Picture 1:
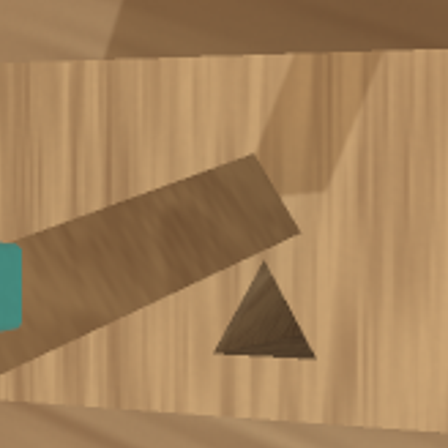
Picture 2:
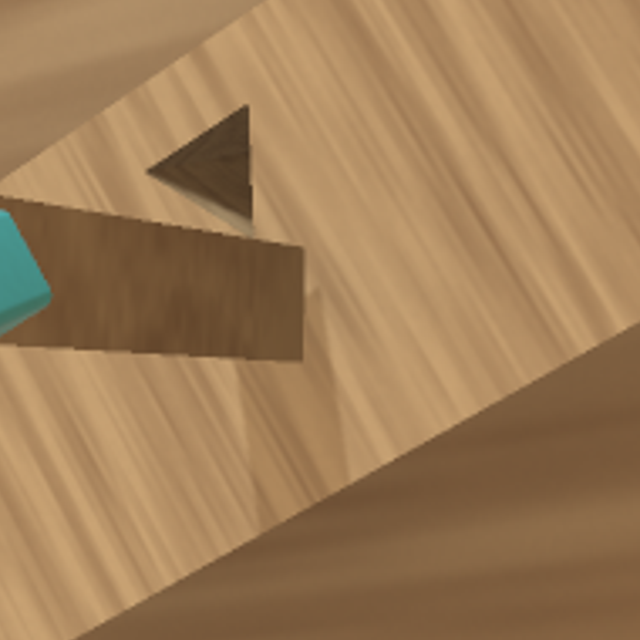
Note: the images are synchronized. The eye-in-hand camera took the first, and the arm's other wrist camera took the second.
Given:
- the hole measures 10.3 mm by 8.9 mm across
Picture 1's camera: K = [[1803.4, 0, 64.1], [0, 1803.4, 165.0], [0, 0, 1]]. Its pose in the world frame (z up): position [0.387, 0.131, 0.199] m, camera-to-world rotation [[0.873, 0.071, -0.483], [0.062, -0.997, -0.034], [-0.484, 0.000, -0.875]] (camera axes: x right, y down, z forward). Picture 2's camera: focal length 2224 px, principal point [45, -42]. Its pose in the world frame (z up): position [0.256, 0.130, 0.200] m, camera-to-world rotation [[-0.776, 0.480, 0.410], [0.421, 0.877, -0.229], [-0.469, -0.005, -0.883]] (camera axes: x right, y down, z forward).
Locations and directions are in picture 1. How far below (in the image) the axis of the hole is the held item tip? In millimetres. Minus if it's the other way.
-10.8
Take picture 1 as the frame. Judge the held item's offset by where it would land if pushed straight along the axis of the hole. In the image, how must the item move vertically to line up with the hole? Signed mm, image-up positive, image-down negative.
-10.8 mm
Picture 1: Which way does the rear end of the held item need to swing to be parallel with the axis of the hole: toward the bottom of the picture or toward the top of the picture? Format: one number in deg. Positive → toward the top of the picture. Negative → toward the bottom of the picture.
9
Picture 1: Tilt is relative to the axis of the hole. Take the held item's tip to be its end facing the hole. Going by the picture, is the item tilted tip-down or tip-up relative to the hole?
tip-up
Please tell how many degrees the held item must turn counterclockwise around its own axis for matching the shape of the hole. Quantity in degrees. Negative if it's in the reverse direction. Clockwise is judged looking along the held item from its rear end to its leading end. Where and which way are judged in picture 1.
0
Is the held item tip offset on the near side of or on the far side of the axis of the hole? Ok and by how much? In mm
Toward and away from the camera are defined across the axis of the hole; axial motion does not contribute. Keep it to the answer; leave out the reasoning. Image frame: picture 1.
Near side, 1.8 mm
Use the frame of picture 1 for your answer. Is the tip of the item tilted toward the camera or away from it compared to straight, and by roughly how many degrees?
Toward the camera, 5°
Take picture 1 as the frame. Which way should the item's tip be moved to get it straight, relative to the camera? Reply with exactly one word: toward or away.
away
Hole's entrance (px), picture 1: [264, 324]
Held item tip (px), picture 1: [257, 205]
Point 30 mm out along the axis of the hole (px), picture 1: [114, 354]
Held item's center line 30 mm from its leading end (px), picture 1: [86, 277]
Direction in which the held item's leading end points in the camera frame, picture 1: [0.53, -0.17, 0.83]
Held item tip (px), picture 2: [273, 304]
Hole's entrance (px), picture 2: [214, 171]
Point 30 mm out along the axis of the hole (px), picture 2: [26, 209]
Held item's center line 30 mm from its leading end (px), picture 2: [77, 282]
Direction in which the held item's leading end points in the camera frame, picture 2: [0.50, 0.18, 0.85]
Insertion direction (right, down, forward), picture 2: [0.47, 0.01, 0.88]
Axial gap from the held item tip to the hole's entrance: 2.2 mm
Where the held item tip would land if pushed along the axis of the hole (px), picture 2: [284, 300]
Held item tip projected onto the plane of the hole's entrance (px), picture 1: [266, 205]
